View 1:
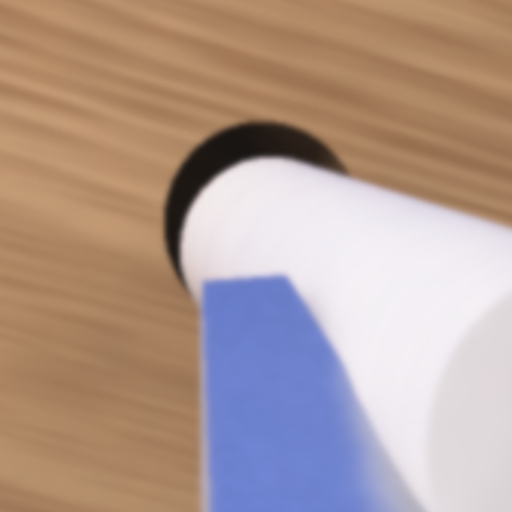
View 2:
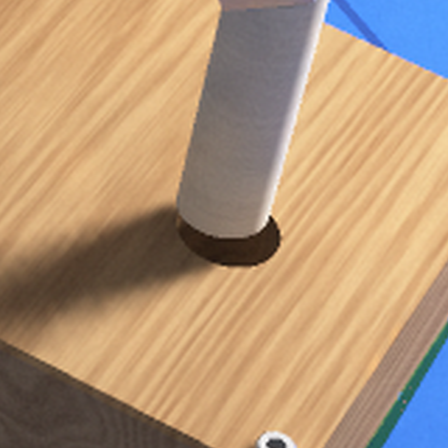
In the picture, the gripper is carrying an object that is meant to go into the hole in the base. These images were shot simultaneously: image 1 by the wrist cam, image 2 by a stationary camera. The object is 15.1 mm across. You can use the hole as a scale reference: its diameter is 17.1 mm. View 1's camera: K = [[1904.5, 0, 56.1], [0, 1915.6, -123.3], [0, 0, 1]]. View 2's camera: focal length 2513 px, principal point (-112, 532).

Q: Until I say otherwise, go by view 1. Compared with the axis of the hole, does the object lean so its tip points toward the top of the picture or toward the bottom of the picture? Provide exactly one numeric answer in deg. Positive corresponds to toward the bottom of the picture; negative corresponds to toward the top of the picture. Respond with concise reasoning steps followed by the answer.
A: Tip at (272, 251)
50 mm back along its center line: (431, 347)
If it were straight, that would be at (460, 317)
The difference has a component of 29.7 px toward the bottom of the picture
At about 18.46 px/mm, that's 29.7 / 18.46 = 1.6 mm
Its rear end leans asin(1.6 / 50) = 2° that way, so its tip points toward the top of the picture
Final answer: -2
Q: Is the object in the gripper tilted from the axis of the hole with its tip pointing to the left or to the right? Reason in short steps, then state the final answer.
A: Tip at (272, 251)
50 mm back along its center line: (431, 347)
If it were straight, that would be at (460, 317)
The difference has a component of 29.4 px to the left
At about 17.53 px/mm, that's 29.4 / 17.53 = 1.7 mm
Its rear end leans asin(1.7 / 50) = 2° that way, so its tip points to the right
Final answer: right
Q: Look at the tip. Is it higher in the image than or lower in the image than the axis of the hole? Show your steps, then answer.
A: Tip at (272, 251), hole at (263, 223)
Gap along the axis ≈ 4.3 mm
Pushed straight in, it lands at (262, 248)
Its miss has a component of 24.6 px toward the bottom of the picture
Scale that way ≈ 12.16 px/mm
Offset = 24.6 / 12.16 = 2.0 mm
Final answer: lower
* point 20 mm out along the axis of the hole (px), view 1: (318, 239)
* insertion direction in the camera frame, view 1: [-0.10, 0.12, 0.99]
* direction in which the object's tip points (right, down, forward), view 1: [-0.06, 0.09, 0.99]
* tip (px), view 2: (222, 206)
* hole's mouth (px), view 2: (228, 229)
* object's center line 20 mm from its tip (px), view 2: (247, 108)
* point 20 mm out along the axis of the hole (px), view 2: (257, 137)
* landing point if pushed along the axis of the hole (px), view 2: (216, 226)
